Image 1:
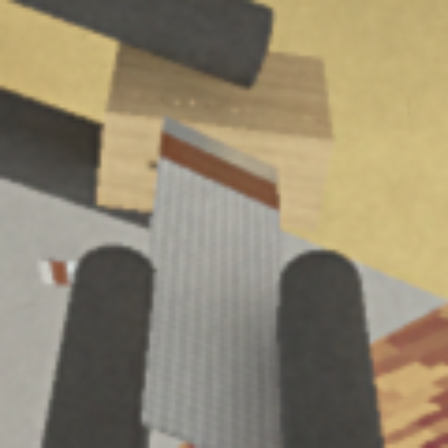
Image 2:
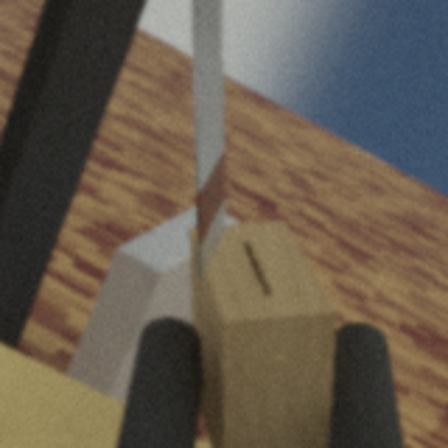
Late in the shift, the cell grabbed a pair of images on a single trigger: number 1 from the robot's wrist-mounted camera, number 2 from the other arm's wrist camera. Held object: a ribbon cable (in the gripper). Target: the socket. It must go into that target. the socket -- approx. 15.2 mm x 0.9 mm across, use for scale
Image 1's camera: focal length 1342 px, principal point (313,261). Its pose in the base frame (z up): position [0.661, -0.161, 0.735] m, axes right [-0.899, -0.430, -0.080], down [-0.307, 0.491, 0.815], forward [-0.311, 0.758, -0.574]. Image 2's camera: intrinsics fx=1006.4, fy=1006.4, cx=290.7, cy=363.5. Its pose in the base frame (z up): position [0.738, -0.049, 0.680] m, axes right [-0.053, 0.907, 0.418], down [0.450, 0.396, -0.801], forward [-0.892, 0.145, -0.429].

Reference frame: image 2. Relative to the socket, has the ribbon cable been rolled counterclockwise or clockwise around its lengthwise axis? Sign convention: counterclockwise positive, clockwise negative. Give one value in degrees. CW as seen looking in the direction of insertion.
-20

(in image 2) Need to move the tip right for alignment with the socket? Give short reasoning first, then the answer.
Tip at (212,251), socket at (256,266)
Gap along the axis ≈ 2.2 mm
Pushed straight in, it lands at (213,268)
Its miss has a component of 43.3 px left
Scale that way ≈ 8.43 px/mm
Offset = 43.3 / 8.43 = 5.1 mm
Answer: Yes

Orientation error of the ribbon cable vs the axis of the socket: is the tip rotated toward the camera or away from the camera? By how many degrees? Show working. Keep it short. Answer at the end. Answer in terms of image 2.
Tip at (212,251)
20 mm back along its center line: (209,80)
If it were straight, that would be at (209,80)
The difference has a component of 0.0 px away from the camera
At about 2.4 px/mm, that's 0.0 / 2.4 = 0.0 mm
Its back end leans asin(0.0 / 20) = 0° that way
Answer: 0°

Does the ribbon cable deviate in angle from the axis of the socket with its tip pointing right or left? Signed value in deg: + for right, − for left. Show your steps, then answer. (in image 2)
Tip at (212,251)
20 mm back along its center line: (209,80)
If it were straight, that would be at (209,80)
The difference has a component of 0.0 px right
At about 9.34 px/mm, that's 0.0 / 9.34 = 0.0 mm
Its back end leans asin(0.0 / 20) = 0° that way
Answer: 0

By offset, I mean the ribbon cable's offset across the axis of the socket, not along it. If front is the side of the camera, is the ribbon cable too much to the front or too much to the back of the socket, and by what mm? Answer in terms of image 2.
Too much to the front, 0.7 mm.

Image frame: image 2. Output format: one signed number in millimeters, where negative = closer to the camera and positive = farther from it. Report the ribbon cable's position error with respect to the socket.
-0.7

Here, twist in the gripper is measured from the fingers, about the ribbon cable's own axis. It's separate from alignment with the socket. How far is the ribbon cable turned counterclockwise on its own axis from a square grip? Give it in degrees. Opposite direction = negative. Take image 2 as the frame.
-26

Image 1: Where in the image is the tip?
(220,143)

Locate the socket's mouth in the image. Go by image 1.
(214,173)

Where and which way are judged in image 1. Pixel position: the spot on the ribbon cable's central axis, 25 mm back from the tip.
(218,258)

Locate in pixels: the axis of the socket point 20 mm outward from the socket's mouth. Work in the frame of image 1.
(211,263)

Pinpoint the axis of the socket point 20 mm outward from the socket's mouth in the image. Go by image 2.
(257,99)

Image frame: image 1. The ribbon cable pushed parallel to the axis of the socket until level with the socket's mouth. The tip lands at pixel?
(221,134)
